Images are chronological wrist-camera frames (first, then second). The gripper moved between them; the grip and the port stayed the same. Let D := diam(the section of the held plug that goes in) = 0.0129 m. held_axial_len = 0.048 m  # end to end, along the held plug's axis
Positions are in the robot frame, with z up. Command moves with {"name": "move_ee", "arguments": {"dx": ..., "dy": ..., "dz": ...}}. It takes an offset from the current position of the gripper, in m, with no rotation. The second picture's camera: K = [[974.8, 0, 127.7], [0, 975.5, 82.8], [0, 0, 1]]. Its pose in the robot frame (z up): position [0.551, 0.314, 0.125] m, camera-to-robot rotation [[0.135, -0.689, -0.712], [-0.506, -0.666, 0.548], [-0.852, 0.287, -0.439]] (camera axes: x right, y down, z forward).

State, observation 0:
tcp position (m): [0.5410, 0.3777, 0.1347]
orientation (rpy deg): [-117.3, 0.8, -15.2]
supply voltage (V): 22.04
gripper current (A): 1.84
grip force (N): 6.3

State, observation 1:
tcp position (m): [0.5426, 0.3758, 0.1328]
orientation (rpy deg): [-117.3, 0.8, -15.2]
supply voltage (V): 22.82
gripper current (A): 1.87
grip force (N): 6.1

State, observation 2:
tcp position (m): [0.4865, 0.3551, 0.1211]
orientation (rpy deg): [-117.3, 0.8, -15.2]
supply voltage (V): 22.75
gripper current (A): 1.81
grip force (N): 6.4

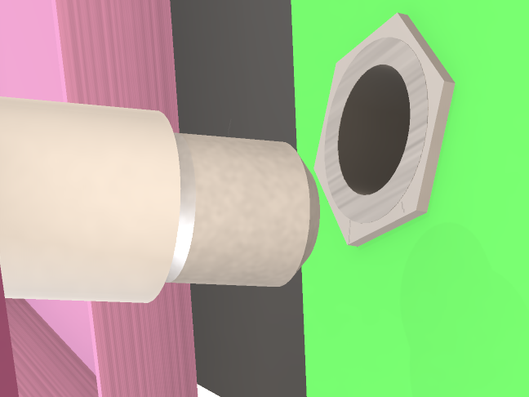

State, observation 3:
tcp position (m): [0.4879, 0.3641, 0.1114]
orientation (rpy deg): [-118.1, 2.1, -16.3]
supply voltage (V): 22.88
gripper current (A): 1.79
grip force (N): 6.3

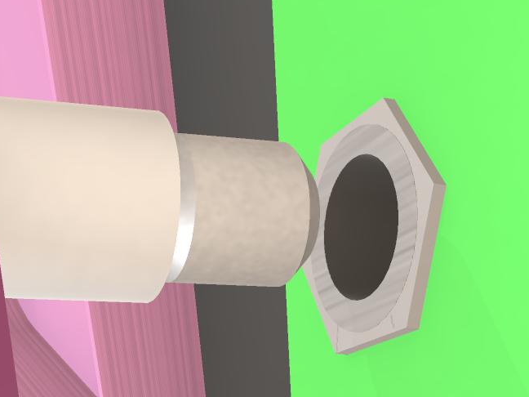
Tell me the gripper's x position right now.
0.4879 m

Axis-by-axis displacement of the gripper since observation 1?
[-0.0547, -0.0117, -0.0214]

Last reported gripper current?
1.79 A
